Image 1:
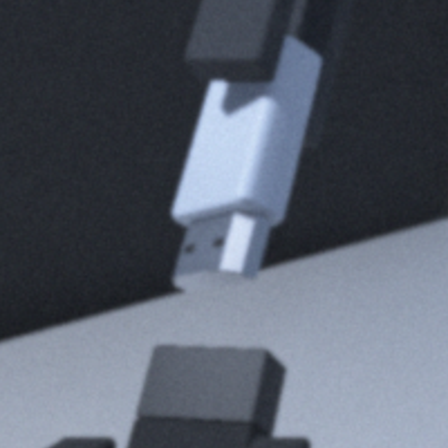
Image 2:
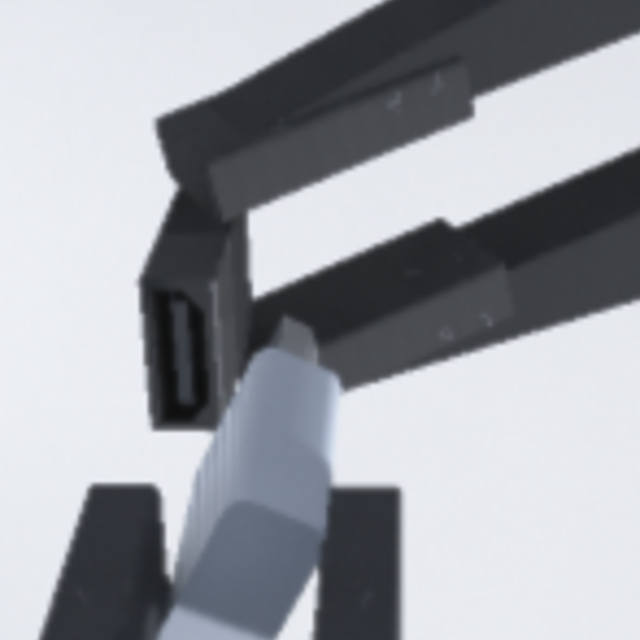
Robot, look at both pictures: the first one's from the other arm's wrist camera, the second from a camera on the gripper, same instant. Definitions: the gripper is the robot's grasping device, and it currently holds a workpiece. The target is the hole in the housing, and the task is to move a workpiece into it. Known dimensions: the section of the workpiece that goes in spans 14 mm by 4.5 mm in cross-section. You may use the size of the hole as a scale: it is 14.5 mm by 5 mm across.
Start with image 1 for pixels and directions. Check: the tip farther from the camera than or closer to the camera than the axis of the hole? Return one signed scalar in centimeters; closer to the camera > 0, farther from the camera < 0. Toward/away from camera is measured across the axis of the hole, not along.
0.91

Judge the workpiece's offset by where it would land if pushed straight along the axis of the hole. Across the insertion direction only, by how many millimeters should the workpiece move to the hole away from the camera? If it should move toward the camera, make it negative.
+9.1 mm

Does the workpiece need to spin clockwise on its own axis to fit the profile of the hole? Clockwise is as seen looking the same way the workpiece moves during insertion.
no

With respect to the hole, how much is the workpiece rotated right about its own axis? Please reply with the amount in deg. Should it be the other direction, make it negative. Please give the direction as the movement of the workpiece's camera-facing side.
-26
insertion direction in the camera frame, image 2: [0.03, -0.47, 0.88]
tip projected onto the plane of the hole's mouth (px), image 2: (282, 352)

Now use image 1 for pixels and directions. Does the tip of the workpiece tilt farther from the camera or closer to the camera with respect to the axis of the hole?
farther

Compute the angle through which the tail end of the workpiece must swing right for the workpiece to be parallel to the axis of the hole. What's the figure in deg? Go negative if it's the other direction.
-1
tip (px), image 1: (209, 281)
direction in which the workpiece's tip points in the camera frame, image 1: [-0.13, 0.88, -0.45]
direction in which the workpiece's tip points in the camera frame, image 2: [0.00, -0.43, 0.90]
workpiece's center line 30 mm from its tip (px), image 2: (245, 559)
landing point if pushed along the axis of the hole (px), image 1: (196, 329)
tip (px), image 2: (274, 386)
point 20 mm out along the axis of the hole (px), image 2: (146, 464)
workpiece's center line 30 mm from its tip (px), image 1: (261, 90)
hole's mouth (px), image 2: (181, 357)
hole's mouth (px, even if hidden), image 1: (221, 355)
